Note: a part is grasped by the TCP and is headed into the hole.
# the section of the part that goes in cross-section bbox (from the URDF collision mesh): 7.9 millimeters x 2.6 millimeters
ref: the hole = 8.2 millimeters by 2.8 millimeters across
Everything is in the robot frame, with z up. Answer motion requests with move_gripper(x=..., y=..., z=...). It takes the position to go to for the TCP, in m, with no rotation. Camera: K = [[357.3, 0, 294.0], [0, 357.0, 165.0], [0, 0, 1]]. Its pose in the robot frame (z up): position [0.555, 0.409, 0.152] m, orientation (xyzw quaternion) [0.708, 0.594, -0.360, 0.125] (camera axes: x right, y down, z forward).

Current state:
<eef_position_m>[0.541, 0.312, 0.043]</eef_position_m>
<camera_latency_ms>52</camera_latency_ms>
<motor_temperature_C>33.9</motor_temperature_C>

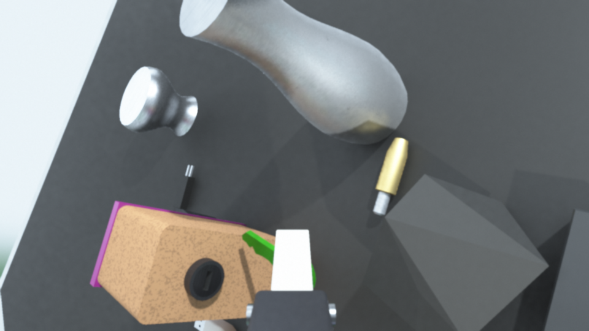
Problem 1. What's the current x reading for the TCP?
0.541 m
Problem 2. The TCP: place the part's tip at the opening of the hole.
move_gripper(x=0.560, y=0.302, z=0.054)
